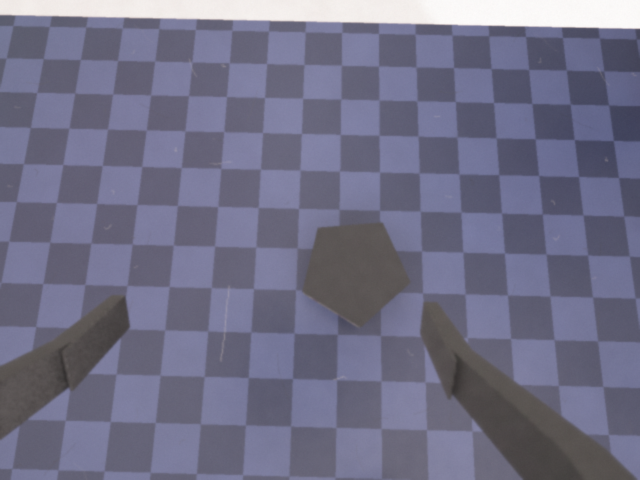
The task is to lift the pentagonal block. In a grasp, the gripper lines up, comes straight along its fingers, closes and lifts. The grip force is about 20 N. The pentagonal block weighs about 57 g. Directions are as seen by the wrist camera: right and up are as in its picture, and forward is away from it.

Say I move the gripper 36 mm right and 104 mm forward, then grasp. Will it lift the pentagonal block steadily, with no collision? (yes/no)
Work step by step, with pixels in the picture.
Open fingertips: (268, 280) and (436, 284)
Their height above the table: 15 mm
Way in: clear.
The fingers overlap it by 13 mm from their tips.
Width at the pads: 64 mm
Once gripped, the pads press on it head-on.
Weight: about 57 g
Center of mass: (353, 271)
The pads can hold that.
Answer: yes

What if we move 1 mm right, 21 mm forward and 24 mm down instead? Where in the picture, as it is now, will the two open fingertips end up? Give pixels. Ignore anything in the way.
(154, 361) and (409, 367)

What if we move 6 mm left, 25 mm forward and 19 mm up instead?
(142, 254) and (391, 259)
